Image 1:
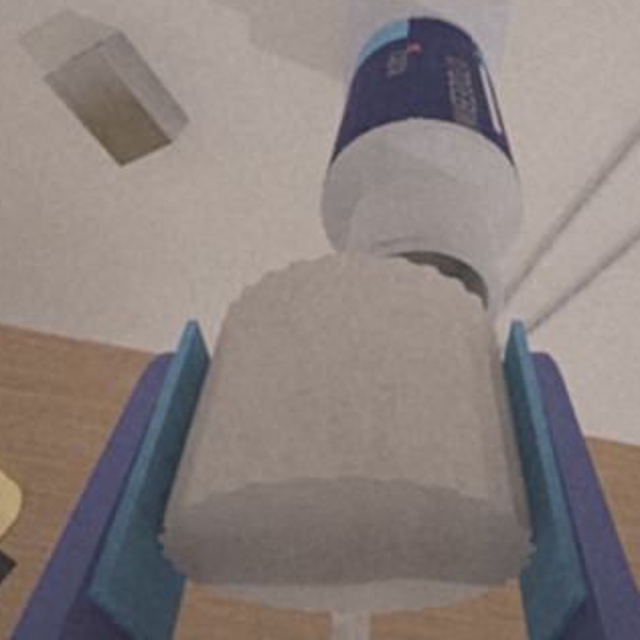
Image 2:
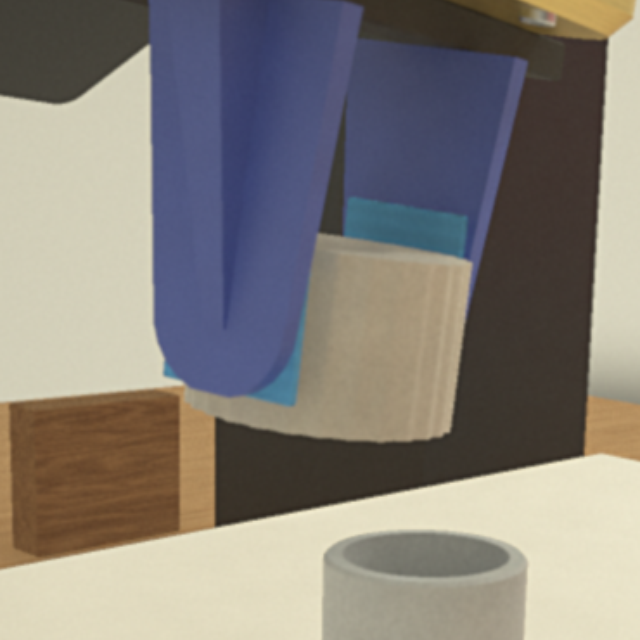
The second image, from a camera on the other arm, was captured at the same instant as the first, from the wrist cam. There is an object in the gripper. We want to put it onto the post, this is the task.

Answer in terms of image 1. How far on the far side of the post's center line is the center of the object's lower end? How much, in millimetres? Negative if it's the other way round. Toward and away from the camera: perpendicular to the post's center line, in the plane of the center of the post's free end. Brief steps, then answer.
Image 1: leading end at (359, 347), post at (421, 301)
Image 2: leading end at (319, 411), post at (426, 553)
Let g be the gap along the axis, d the offset away from image 1's camera, and s the offset to the right in image 1
s ≈ -8.7 mm
In image 1 it looks 5.8 mm out along the axis: 0.73 g + 0.68 d + 0.04 s = 5.8
In image 2 it looks 18.7 mm out along the axis: 0.96 g - 0.14 d + 0.23 s = 18.7
Solving: g = 19.8 mm, d = -12.2 mm
Answer: -12.2

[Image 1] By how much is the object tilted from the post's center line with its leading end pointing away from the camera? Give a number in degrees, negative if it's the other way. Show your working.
If it were straight, the object would be seen about 52° from end-on
It's seen about 56° from end-on
Its tail end leans 56 - 52 = 4° away from the camera, so its leading end points toward the camera
Answer: -4

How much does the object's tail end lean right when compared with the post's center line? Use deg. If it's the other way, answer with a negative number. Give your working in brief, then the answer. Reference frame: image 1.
Leading end at (359, 347)
20 mm back along its center line: (350, 528)
If it were straight, that would be at (340, 520)
The difference has a component of 9.9 px right
At about 10.23 px/mm, that's 9.9 / 10.23 = 1.0 mm
Its tail end leans asin(1.0 / 20) = 3° that way, so its leading end points left
Answer: 3
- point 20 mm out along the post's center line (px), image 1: (421, 410)
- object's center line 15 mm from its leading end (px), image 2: (332, 300)
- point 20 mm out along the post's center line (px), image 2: (431, 412)
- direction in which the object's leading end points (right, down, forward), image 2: [-0.15, 0.97, 0.19]
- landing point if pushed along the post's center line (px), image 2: (317, 552)
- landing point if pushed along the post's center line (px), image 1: (371, 245)
